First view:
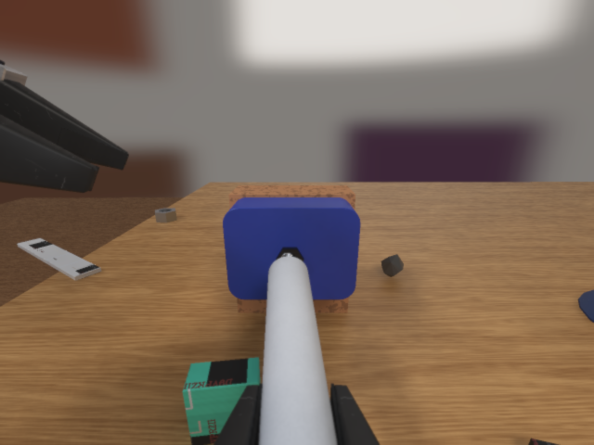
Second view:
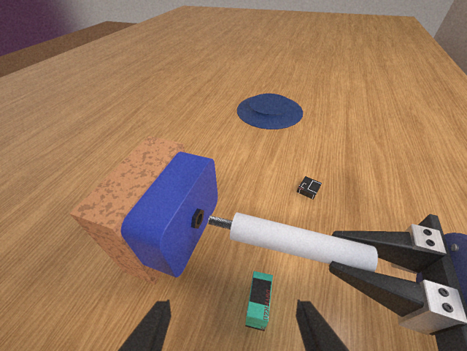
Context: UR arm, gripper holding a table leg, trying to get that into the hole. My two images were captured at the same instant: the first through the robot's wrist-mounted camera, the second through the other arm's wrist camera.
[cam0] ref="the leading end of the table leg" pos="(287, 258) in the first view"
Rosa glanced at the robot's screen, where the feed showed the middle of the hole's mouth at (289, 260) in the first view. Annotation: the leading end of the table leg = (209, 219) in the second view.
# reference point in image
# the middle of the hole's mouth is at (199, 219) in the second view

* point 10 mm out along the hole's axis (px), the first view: (289, 267)
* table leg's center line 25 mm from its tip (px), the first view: (288, 278)
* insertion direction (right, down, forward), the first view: [0.00, -0.32, 0.95]
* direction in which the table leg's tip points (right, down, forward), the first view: [-0.05, -0.32, 0.95]
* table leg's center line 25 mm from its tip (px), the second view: (239, 227)
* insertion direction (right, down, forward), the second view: [-0.94, -0.23, 0.25]
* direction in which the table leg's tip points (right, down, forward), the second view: [-0.96, -0.19, 0.21]
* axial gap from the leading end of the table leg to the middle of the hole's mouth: 10 mm
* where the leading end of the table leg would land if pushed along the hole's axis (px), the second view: (198, 216)
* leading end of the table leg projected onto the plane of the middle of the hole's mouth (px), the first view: (287, 251)
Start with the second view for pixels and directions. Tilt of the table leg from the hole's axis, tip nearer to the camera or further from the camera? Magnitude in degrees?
nearer, 1°
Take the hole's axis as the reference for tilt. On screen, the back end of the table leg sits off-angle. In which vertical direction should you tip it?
Down
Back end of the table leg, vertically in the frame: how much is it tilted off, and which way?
3°, up
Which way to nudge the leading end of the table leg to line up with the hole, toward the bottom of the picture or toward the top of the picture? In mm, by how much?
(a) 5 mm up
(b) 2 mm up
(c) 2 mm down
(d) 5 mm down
c
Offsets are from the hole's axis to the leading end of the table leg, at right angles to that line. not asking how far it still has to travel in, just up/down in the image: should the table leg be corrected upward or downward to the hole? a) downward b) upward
a
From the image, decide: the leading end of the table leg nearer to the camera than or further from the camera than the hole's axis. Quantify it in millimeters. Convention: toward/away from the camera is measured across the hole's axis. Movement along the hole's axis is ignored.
nearer, 6 mm
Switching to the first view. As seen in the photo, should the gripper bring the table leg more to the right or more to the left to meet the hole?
It should bring it more to the right.
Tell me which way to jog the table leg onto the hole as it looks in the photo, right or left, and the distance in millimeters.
Right, 2 millimeters
